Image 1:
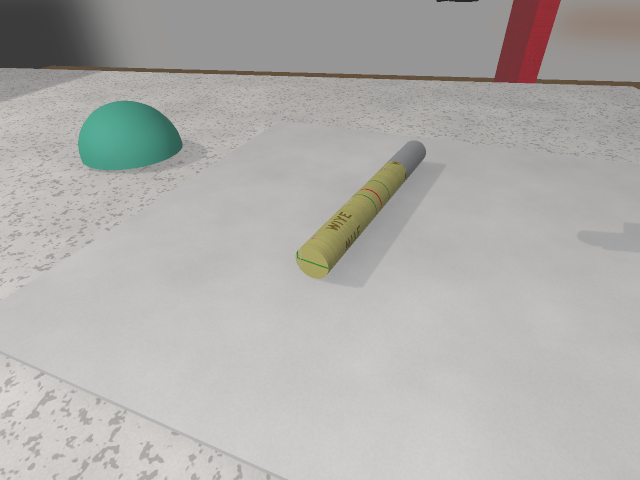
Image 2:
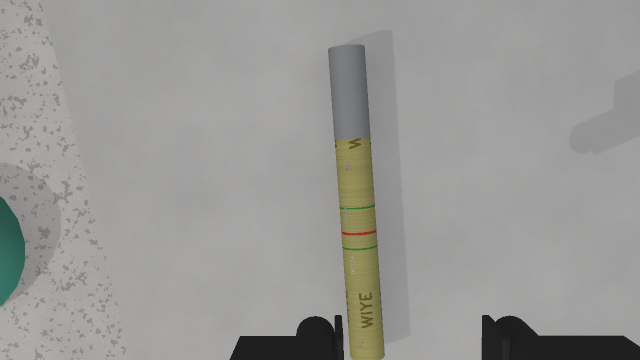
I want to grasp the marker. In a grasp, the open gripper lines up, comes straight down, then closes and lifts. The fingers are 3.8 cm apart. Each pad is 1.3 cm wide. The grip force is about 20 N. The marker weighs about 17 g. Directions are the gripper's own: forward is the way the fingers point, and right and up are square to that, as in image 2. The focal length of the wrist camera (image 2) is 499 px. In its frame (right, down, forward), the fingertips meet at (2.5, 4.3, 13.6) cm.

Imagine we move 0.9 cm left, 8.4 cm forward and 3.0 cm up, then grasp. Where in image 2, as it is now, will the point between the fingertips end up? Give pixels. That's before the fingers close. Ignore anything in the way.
(359, 194)

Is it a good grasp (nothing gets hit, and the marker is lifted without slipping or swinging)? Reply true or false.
false

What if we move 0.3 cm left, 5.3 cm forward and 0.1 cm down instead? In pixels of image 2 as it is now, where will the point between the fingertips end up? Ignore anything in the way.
(378, 284)

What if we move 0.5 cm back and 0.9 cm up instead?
(414, 309)

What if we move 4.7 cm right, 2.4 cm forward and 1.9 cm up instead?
(549, 247)

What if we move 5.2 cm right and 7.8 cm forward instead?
(502, 264)
